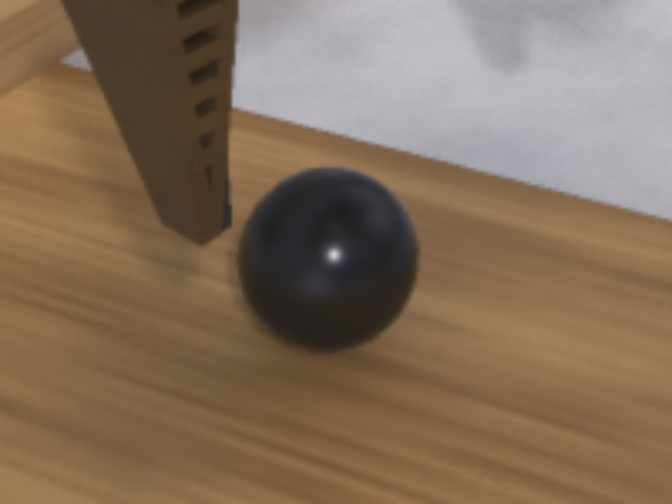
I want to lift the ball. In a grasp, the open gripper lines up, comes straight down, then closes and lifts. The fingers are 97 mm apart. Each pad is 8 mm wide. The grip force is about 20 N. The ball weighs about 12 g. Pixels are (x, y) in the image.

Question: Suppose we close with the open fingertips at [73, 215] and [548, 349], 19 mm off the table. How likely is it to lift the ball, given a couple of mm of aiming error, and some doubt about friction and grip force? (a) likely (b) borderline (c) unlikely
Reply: b
